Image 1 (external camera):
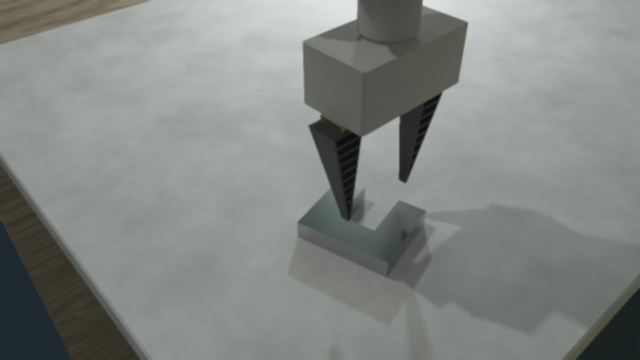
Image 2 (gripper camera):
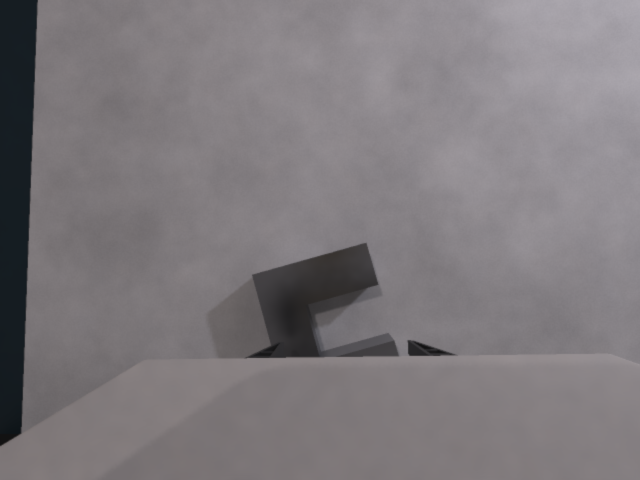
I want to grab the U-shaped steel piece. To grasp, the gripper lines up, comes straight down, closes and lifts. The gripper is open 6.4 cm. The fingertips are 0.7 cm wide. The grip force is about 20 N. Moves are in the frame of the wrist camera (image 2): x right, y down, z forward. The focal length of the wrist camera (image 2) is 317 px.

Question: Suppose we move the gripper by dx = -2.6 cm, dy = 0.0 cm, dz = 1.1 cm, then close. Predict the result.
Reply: The fingers miss it, and close on air.
